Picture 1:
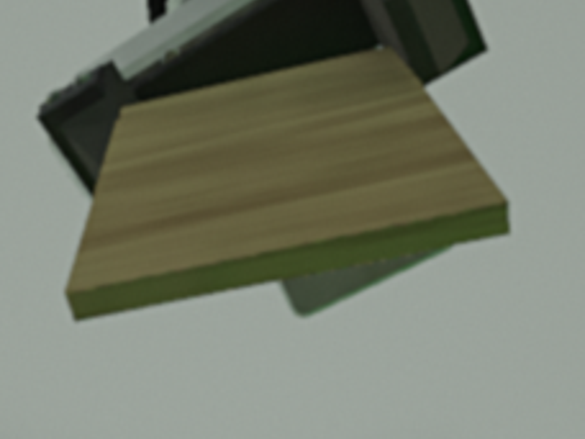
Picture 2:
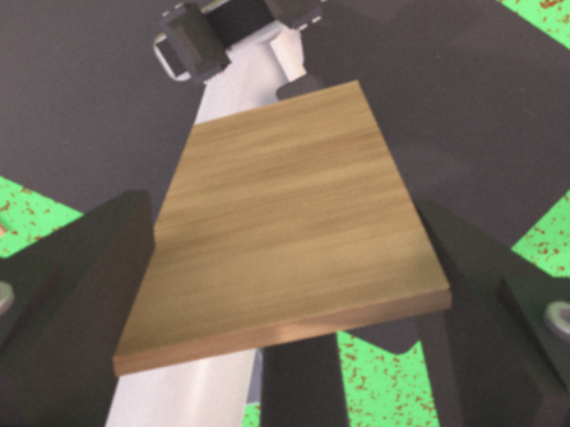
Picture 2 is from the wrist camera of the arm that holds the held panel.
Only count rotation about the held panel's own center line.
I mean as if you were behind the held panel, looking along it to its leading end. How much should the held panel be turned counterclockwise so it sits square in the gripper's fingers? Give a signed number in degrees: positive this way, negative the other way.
-17.8
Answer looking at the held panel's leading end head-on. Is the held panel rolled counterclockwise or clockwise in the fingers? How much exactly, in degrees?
17.8° clockwise
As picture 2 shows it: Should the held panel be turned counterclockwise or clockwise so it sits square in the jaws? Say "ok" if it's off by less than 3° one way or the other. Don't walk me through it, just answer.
clockwise
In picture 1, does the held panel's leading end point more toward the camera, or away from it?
toward
